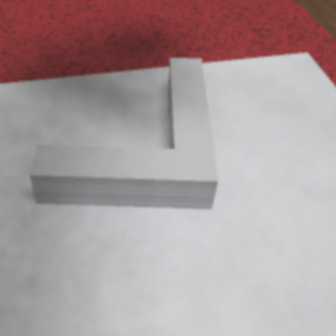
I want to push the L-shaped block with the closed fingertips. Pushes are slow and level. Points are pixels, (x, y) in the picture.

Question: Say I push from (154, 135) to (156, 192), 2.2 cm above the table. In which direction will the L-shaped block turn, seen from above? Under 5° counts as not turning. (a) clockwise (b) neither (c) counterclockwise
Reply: b
